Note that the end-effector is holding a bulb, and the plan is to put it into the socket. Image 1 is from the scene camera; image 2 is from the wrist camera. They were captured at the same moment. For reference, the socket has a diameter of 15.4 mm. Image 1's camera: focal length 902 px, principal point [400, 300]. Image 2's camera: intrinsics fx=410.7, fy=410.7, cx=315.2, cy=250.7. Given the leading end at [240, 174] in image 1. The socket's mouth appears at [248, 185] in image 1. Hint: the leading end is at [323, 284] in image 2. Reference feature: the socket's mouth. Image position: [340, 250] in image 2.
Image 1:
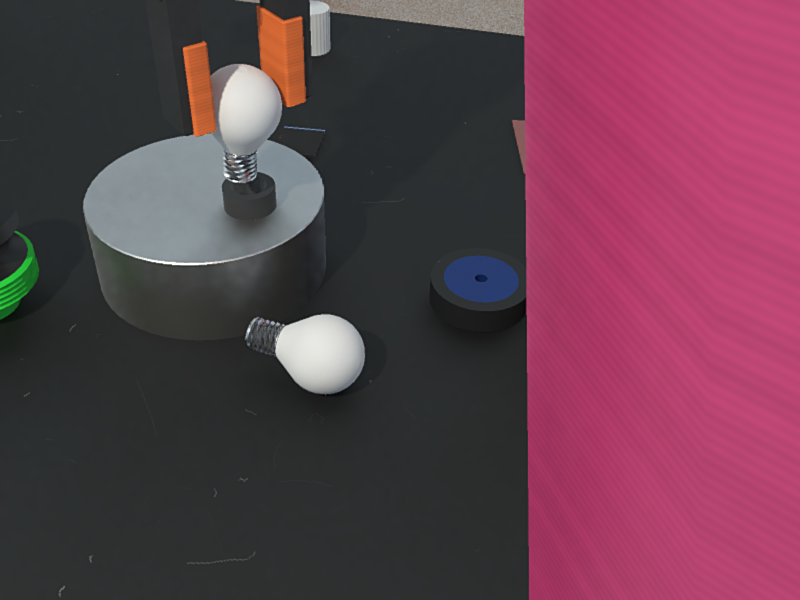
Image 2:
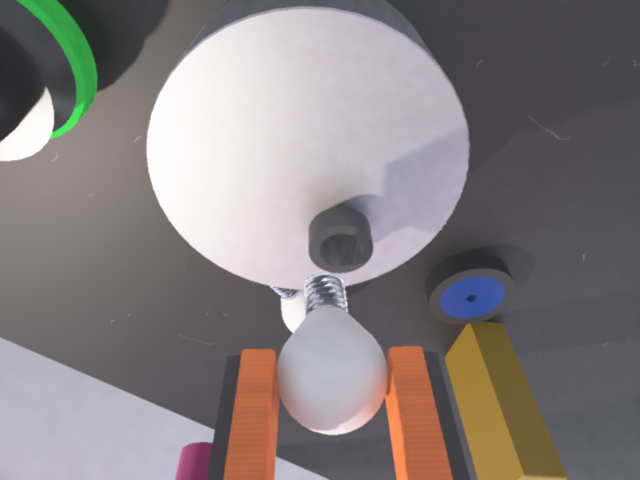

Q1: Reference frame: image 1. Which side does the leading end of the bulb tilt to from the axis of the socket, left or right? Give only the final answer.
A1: left

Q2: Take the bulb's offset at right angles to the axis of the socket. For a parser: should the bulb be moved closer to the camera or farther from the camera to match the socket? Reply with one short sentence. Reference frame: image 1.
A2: It should be moved farther from the camera.

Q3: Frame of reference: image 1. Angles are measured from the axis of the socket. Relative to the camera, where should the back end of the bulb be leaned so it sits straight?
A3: Away from the camera
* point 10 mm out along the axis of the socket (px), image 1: [246, 165]
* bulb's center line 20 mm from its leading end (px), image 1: [240, 133]
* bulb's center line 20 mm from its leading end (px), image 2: [328, 335]
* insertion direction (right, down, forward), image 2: [-0.01, -0.68, 0.74]
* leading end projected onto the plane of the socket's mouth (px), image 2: [323, 262]
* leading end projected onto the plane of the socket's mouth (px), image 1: [242, 195]

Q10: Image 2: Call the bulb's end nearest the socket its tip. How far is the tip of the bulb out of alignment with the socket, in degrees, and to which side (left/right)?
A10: 3 degrees, left

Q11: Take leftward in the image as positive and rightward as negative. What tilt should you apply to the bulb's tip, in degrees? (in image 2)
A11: -3°
